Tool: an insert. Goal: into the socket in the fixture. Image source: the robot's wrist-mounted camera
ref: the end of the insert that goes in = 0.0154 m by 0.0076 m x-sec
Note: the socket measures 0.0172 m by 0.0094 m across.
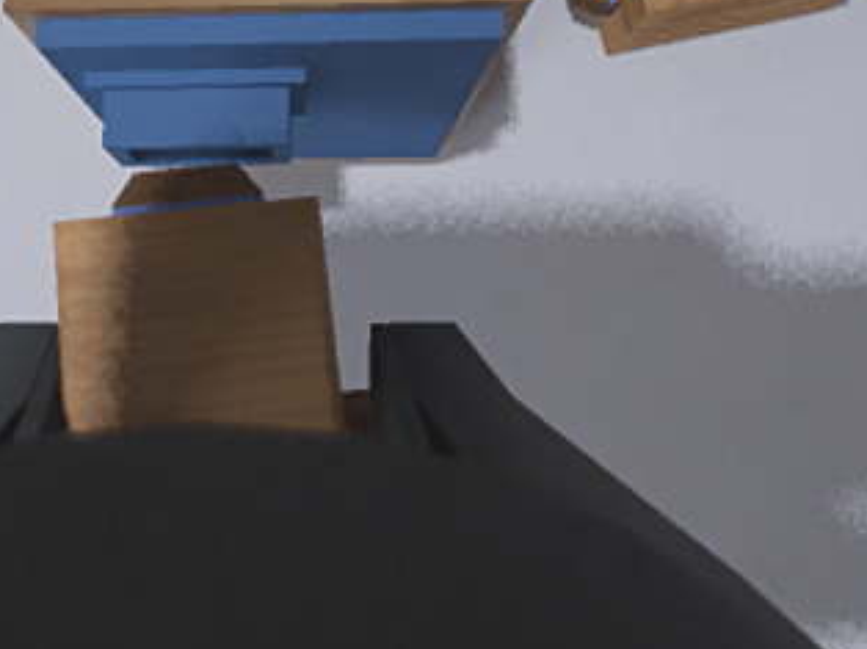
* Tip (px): (186, 171)
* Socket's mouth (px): (201, 156)
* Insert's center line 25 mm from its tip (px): (207, 417)
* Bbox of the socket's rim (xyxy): [124, 147, 274, 163]
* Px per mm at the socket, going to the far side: 1.5
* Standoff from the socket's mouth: 4.7 mm
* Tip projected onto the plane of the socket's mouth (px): (186, 128)
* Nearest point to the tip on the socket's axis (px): (201, 195)

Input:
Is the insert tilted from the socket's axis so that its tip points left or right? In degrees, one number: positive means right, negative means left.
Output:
-5

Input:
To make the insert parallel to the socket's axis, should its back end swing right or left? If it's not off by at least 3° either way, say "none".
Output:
Left

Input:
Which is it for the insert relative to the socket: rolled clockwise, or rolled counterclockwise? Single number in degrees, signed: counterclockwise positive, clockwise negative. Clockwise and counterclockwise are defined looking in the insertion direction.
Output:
-4

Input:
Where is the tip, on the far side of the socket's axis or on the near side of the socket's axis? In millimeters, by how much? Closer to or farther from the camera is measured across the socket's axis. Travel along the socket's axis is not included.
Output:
Near side, 16.4 mm

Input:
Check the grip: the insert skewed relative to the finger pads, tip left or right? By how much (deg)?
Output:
Left, 6°

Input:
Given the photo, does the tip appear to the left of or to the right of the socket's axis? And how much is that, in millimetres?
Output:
Left, 1.7 mm
